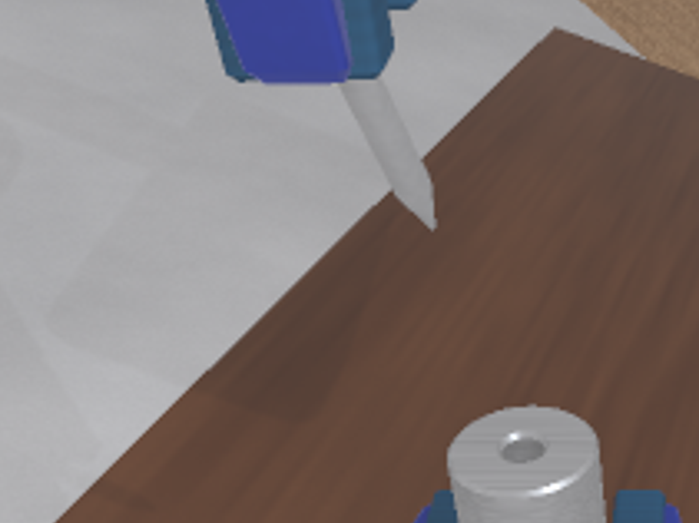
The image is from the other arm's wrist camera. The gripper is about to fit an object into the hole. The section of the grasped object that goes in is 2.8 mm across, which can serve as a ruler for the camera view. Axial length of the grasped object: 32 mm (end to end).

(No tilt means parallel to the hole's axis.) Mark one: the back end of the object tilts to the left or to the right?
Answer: left
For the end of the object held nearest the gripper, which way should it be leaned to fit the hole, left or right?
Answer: right
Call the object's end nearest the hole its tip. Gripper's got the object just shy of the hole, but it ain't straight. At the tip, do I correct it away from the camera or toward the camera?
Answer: Toward
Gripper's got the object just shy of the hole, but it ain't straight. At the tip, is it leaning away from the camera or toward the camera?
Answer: Away
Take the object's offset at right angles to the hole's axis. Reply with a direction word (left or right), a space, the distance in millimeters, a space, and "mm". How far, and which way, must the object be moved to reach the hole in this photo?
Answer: right 4.3 mm
